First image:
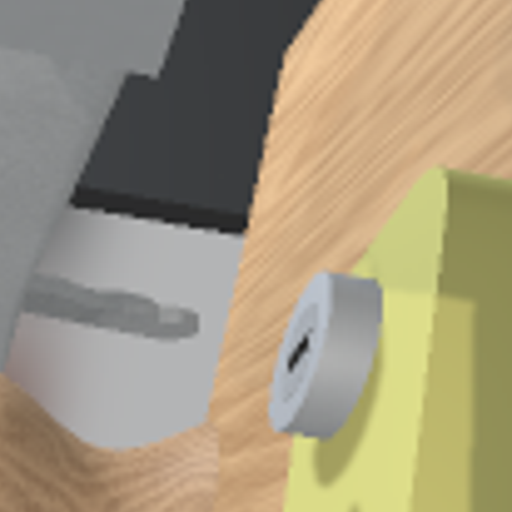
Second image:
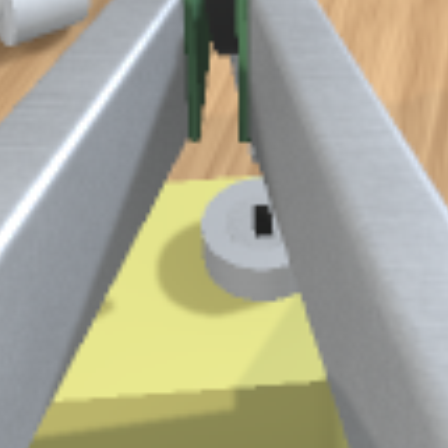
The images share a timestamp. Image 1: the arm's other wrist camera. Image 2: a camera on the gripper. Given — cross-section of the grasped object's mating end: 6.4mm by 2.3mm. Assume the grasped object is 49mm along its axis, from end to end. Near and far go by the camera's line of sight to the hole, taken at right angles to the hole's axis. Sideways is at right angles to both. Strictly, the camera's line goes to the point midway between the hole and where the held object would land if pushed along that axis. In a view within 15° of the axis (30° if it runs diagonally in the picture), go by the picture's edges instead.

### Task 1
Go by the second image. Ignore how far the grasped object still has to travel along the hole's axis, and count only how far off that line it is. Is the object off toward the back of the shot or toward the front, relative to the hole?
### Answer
Toward the front

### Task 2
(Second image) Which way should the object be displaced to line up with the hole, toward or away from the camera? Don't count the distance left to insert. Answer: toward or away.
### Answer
away

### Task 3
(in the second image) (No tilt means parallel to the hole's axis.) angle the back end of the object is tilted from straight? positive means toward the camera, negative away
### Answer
+11.4°

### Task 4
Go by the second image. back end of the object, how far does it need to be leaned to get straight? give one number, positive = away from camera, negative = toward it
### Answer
+11.4°

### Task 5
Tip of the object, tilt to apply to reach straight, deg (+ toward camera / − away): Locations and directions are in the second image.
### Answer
11.4°

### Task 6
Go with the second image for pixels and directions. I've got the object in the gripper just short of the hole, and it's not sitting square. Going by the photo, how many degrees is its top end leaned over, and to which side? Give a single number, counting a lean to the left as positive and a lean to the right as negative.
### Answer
5.0°
